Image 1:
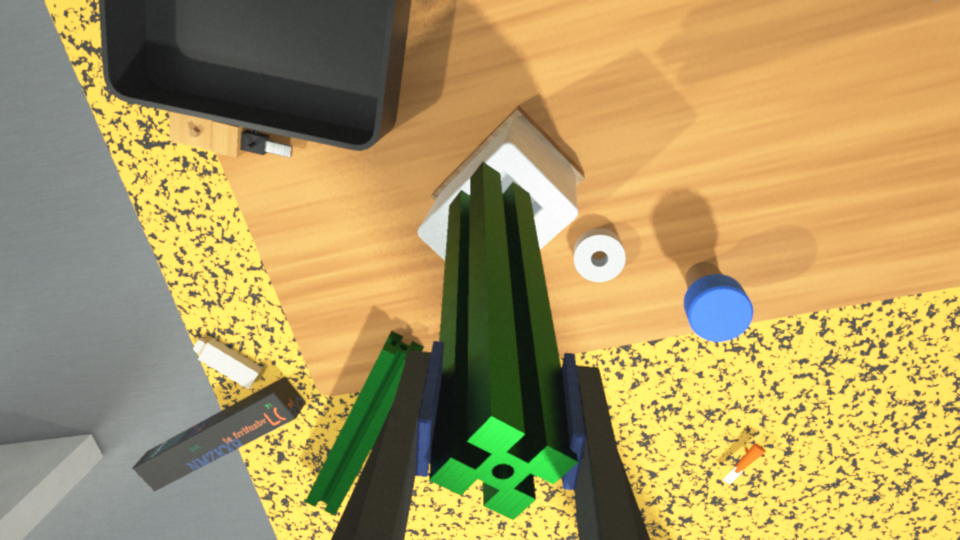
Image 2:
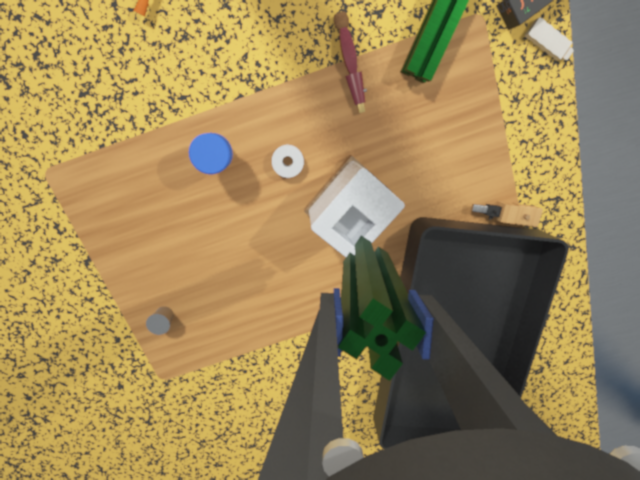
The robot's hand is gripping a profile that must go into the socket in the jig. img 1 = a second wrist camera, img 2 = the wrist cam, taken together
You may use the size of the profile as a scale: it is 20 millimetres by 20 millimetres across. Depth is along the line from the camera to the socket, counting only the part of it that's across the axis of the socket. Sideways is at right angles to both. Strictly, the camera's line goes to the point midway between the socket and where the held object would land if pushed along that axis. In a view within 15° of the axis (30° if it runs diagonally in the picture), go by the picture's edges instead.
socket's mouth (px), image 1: [504, 207]
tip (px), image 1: [489, 199]
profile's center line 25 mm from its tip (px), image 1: [491, 233]
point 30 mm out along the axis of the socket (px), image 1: [496, 233]
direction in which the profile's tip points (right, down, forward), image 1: [-0.02, -0.52, 0.86]
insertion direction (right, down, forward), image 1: [0.11, -0.40, 0.91]
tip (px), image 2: [365, 256]
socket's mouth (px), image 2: [353, 226]
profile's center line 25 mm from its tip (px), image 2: [367, 266]
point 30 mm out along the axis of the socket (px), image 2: [360, 239]
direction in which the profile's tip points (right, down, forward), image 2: [0.07, -0.17, 0.98]
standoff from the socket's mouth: 28 mm
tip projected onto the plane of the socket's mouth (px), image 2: [358, 243]
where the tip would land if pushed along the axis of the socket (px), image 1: [497, 177]

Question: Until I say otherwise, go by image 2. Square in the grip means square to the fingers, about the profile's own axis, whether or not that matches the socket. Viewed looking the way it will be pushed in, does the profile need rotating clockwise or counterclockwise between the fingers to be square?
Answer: counterclockwise

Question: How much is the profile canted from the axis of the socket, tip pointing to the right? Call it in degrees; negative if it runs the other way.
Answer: 3

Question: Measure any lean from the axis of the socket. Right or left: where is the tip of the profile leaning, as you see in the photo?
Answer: right

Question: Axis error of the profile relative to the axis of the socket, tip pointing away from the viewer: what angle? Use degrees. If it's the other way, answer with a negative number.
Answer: 10

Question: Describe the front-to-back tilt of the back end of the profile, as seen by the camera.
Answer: Leaning toward the camera

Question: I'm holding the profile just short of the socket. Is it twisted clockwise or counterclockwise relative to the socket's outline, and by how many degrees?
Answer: Counterclockwise, 8 degrees.

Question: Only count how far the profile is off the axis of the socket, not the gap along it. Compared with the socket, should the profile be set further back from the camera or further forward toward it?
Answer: Further forward

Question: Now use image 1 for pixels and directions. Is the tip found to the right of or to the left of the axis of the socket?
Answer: left

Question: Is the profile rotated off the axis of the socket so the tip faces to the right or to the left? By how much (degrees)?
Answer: left, 9°

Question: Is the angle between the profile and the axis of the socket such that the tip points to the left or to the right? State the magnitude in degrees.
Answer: left, 9°
